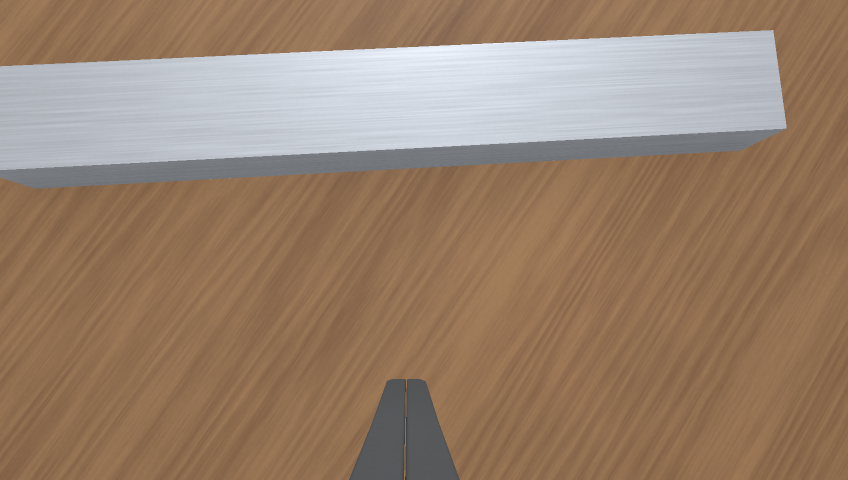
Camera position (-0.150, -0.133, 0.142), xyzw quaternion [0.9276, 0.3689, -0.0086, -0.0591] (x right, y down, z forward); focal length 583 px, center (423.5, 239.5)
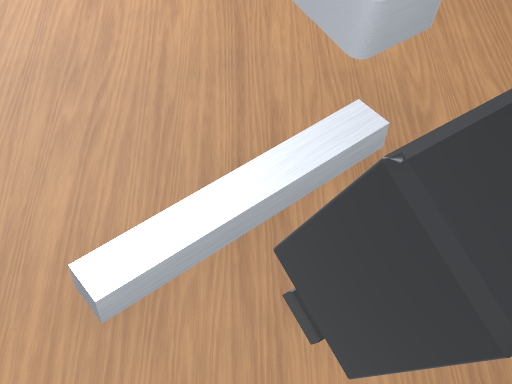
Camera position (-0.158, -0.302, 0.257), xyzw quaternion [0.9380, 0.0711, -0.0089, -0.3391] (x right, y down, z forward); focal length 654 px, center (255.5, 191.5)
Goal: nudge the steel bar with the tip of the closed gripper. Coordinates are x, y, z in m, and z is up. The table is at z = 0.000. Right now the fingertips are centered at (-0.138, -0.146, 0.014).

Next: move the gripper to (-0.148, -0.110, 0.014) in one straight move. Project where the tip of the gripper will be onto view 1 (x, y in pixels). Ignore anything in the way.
(485, 236)

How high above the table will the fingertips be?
0.014 m

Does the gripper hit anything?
No.

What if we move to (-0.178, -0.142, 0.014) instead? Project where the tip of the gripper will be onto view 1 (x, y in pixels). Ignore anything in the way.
(286, 249)

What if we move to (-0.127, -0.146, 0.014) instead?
(446, 426)
